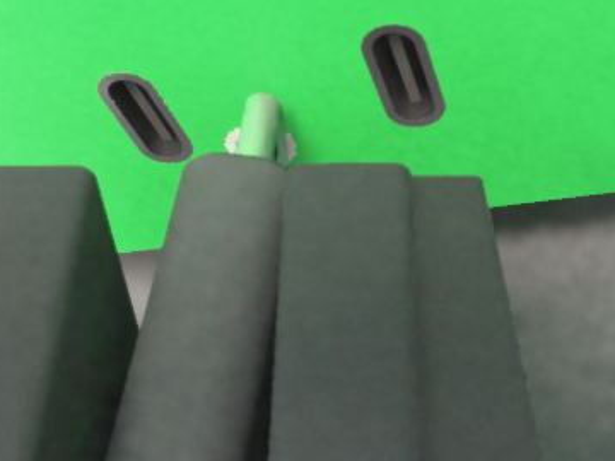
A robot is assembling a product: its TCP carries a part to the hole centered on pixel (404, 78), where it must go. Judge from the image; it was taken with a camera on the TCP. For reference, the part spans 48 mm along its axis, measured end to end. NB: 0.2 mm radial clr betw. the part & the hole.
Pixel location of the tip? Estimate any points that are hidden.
(268, 128)
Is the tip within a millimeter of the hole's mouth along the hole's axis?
Yes
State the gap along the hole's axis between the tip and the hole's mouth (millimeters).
0 mm
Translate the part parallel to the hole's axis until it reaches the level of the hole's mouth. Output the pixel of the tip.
(269, 125)
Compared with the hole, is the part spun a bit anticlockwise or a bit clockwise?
clockwise
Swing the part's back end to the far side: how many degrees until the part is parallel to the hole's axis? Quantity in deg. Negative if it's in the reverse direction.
-2
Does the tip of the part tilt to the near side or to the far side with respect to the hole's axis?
Near side
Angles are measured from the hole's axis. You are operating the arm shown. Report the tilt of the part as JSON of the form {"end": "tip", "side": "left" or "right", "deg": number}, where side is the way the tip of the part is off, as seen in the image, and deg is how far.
{"end": "tip", "side": "right", "deg": 5}
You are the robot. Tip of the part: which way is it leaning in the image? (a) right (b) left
a
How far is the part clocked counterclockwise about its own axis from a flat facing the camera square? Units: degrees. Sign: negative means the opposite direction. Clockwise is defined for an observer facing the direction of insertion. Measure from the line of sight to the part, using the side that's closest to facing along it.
+13
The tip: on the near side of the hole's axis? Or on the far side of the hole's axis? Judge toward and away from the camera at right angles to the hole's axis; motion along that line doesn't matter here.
Far side
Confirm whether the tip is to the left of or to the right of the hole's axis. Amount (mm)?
Left, 9 mm
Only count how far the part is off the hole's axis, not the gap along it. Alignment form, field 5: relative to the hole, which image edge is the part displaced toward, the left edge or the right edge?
Left edge
